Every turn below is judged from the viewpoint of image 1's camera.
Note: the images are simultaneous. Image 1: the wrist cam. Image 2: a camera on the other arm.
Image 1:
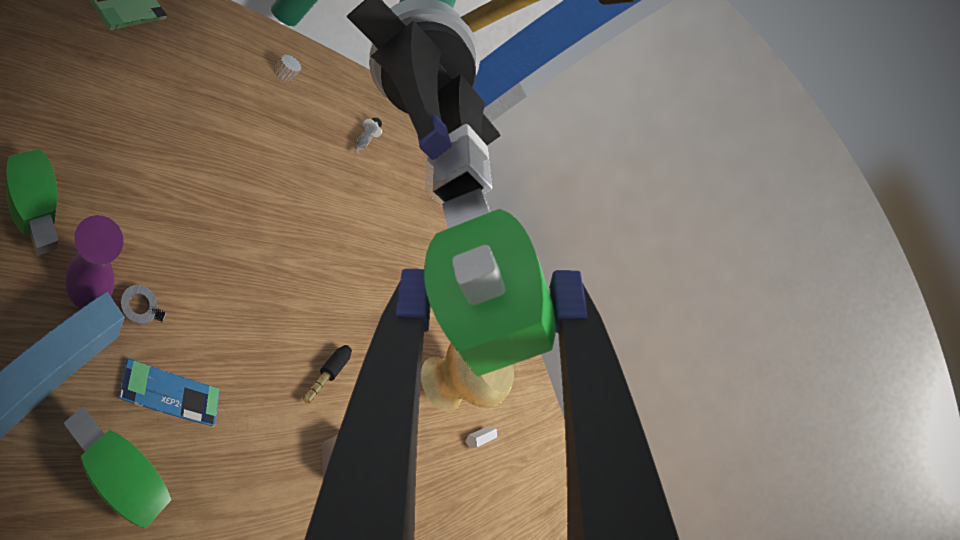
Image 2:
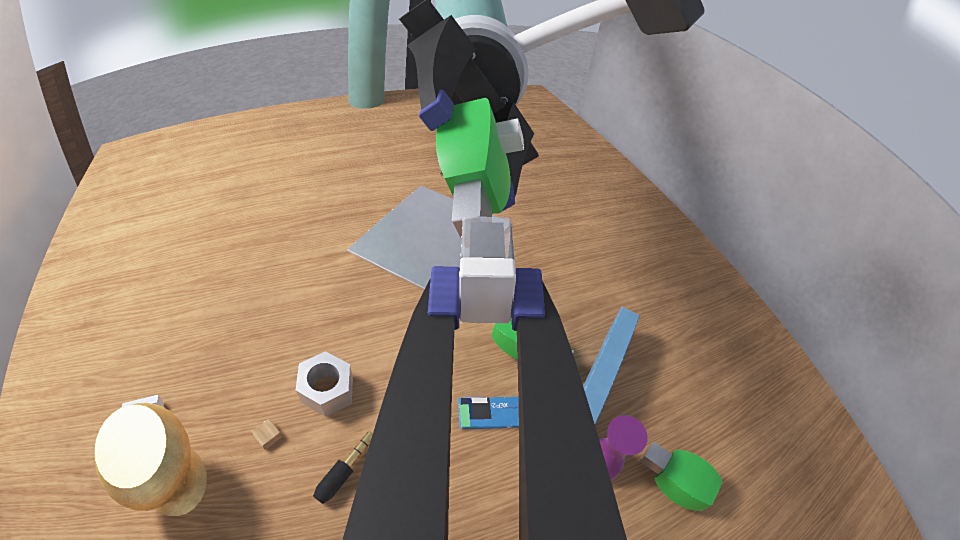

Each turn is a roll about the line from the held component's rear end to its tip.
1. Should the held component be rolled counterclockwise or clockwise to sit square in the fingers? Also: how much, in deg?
clockwise, 19°
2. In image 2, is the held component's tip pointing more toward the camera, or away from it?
toward
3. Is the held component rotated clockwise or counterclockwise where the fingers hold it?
counterclockwise
